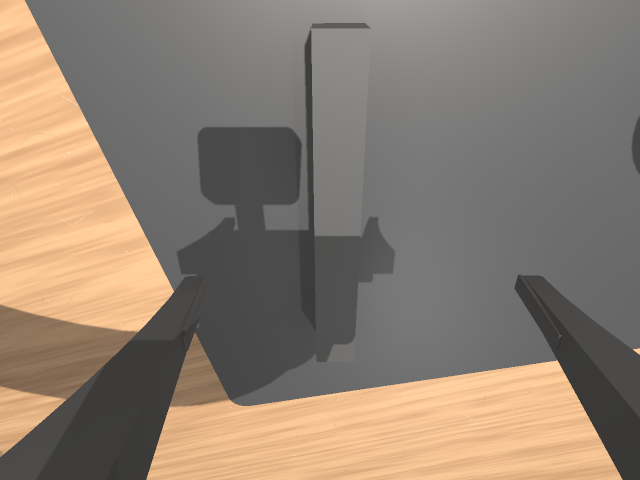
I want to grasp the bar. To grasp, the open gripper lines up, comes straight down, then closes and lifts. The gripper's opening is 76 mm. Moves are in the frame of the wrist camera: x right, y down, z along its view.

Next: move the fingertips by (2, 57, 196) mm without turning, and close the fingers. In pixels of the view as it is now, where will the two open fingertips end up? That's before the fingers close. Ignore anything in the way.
(284, 334) and (391, 333)

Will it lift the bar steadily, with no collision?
Yes
